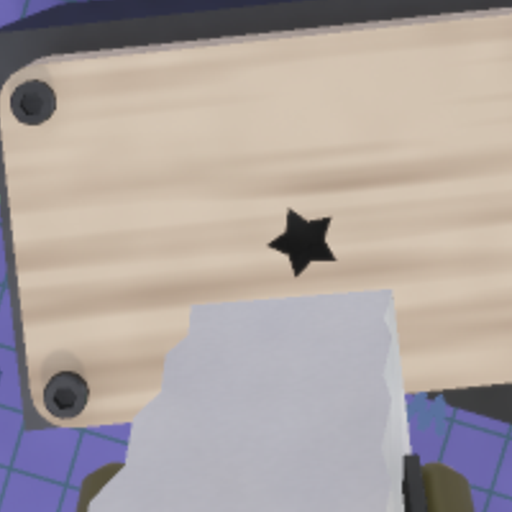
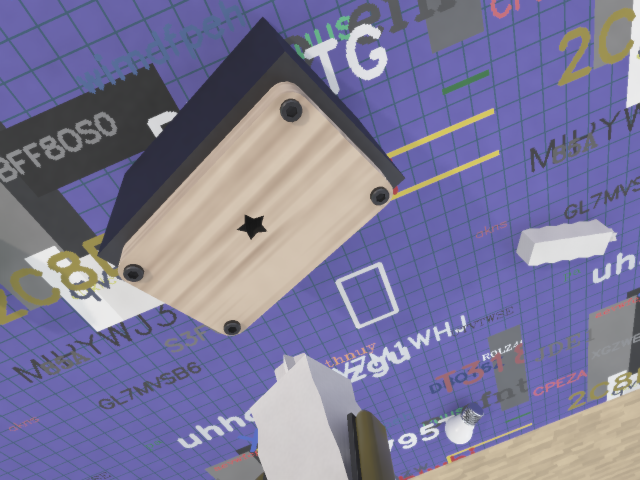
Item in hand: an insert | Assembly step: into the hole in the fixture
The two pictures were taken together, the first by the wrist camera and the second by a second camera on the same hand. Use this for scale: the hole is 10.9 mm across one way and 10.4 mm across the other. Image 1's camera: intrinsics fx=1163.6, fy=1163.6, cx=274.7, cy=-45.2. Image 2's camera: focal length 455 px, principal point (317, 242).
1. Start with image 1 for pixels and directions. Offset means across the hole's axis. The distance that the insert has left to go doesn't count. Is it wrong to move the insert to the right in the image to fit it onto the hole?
No
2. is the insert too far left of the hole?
yes
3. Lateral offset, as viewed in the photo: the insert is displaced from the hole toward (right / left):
Left
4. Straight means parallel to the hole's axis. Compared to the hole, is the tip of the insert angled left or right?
Right.
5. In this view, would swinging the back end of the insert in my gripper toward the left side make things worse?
Yes
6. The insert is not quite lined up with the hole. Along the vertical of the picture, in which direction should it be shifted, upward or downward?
Downward
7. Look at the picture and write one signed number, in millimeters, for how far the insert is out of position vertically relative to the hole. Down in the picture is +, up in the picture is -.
-6.3 mm
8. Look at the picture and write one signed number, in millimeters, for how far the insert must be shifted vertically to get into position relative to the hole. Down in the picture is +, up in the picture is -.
+6.3 mm
